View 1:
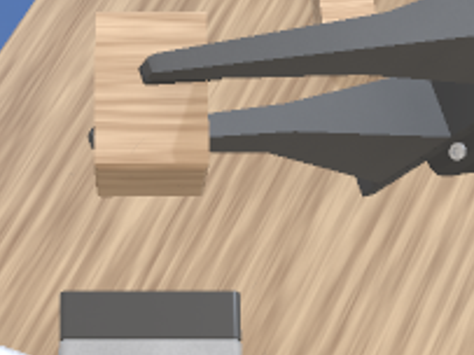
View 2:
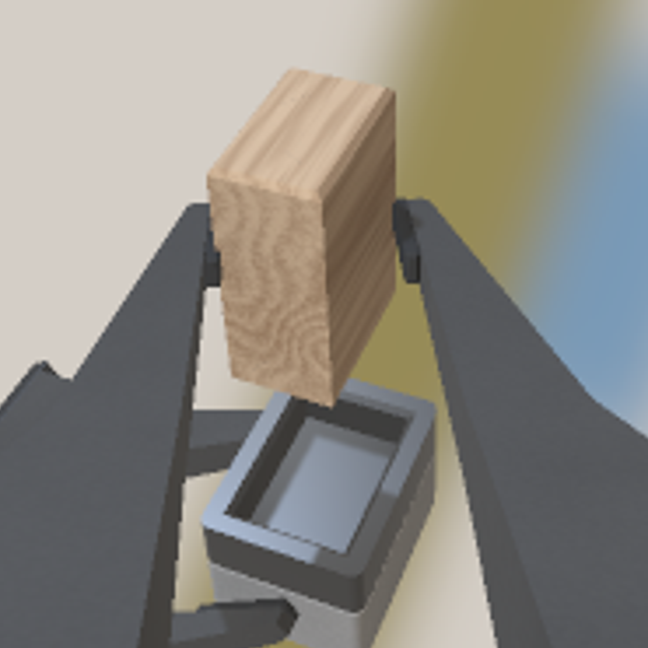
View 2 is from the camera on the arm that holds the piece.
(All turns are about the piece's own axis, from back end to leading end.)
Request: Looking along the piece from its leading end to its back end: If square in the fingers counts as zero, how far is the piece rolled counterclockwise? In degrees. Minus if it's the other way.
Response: 25
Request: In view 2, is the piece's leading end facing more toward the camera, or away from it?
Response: Away
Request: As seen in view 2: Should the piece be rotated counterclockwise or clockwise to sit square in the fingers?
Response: Counterclockwise
